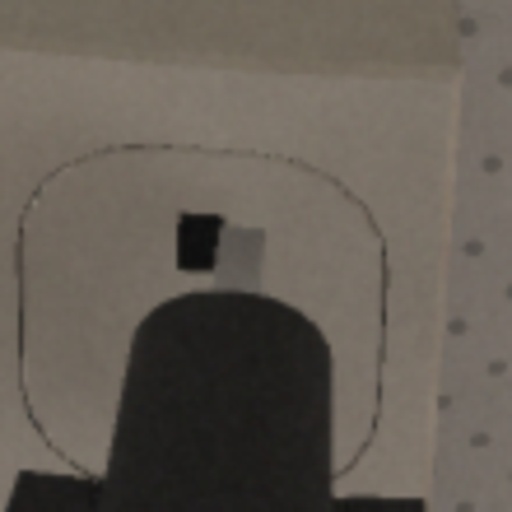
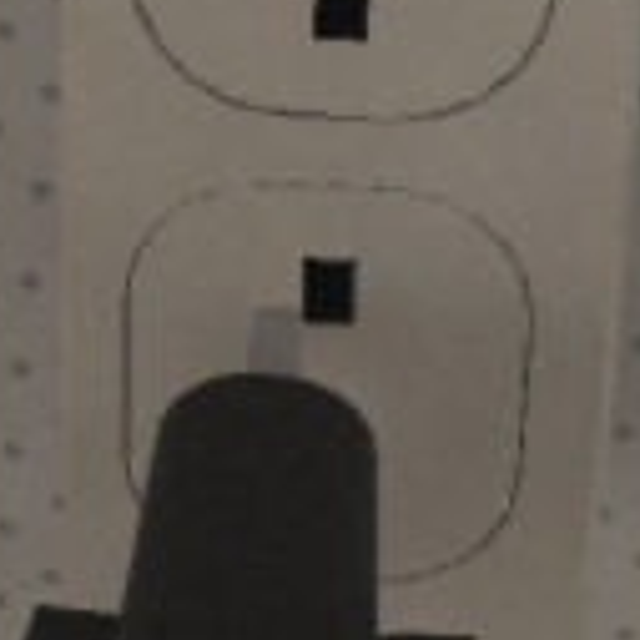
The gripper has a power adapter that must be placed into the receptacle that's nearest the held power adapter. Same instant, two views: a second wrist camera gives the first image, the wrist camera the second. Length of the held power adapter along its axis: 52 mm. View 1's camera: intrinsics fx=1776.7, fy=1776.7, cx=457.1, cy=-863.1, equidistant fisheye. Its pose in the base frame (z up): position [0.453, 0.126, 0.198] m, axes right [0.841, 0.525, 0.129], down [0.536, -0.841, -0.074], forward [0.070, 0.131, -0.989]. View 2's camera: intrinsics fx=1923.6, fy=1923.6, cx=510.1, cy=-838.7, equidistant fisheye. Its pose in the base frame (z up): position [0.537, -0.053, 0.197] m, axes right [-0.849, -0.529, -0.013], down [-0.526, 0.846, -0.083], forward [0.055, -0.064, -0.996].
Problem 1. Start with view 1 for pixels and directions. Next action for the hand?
Move the power adapter 4 mm left and 2 mm to the far side. Then slide it straight in.

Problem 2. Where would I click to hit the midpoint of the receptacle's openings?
(200, 335)

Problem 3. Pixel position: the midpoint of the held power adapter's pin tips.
(239, 346)

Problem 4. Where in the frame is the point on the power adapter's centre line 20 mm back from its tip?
(227, 472)

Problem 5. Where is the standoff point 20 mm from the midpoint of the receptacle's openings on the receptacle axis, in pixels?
(184, 455)

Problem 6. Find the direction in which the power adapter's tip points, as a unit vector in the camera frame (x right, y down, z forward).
[-0.06, 0.08, 1.00]

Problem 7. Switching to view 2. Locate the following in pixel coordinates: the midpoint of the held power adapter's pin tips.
(275, 440)

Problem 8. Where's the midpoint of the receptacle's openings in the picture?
(324, 396)

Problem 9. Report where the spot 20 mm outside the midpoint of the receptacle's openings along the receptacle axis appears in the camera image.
(317, 523)

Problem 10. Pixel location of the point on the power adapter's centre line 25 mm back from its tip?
(258, 612)

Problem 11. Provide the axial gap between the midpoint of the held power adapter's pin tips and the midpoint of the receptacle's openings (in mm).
5 mm

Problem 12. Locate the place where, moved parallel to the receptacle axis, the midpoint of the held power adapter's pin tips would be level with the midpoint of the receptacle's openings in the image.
(278, 412)

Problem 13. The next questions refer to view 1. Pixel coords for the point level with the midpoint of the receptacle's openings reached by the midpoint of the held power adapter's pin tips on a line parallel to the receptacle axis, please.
(242, 321)
